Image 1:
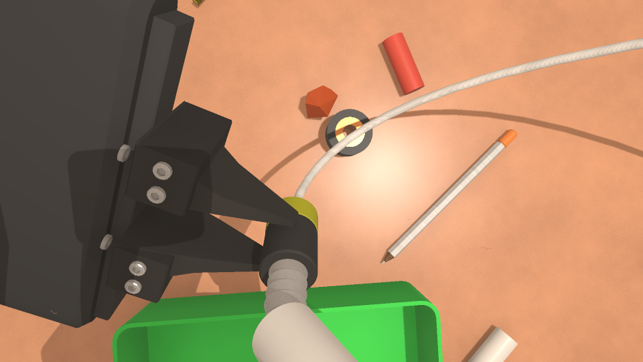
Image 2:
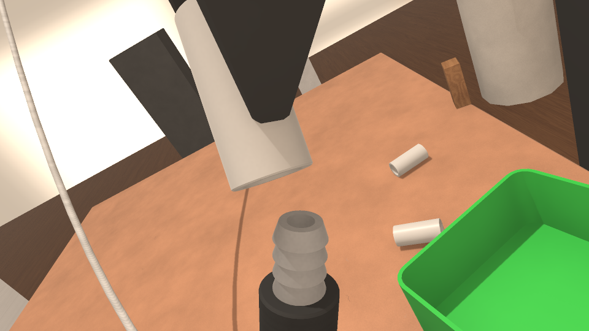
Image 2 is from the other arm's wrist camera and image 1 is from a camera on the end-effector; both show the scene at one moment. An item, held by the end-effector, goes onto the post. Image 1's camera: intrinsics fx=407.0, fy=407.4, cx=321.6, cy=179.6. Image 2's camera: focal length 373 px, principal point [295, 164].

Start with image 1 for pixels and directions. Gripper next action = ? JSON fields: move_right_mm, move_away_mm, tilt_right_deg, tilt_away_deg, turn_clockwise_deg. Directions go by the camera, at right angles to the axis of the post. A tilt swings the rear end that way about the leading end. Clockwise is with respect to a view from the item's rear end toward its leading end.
{"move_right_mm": -0.3, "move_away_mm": 5.9, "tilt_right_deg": -29, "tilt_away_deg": 14, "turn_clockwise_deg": 0}
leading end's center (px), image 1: [284, 333]
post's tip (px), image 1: [284, 317]
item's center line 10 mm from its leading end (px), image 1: [303, 359]
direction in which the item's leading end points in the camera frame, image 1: [-0.51, -0.28, 0.82]
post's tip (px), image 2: [300, 220]
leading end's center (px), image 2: [272, 178]
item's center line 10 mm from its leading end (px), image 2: [256, 130]
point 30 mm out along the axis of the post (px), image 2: [304, 75]
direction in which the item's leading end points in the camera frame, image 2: [0.33, 0.94, -0.07]
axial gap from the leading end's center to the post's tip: 10 mm
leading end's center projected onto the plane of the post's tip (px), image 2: [273, 223]
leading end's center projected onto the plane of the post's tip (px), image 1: [287, 301]
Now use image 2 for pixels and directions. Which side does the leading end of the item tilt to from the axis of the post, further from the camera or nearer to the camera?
nearer
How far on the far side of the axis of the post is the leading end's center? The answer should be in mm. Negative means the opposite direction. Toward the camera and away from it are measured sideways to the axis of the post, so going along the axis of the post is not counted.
-1
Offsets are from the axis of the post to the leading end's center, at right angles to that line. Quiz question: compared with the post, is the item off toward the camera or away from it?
Toward it
